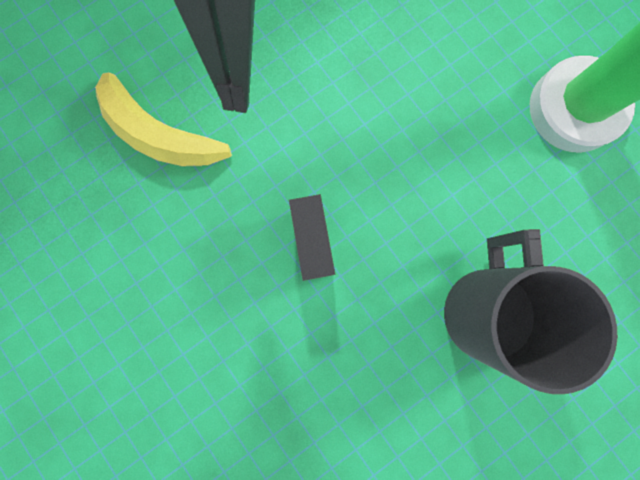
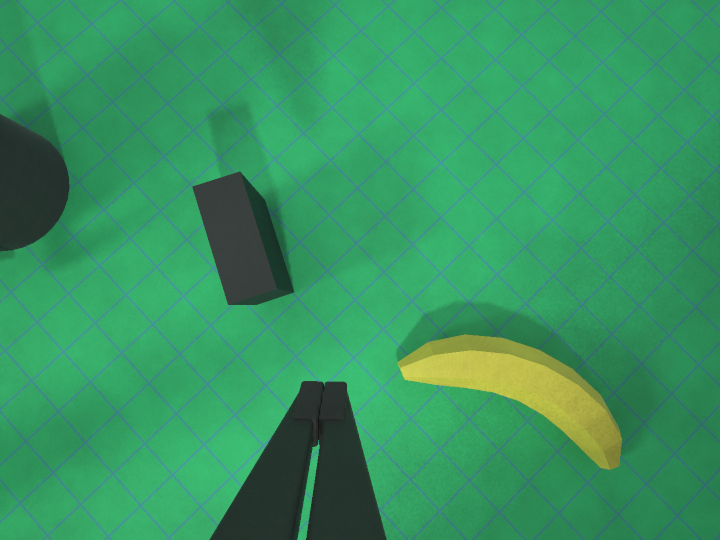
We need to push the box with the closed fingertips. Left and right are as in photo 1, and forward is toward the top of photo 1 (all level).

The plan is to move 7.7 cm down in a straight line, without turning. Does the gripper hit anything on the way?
No
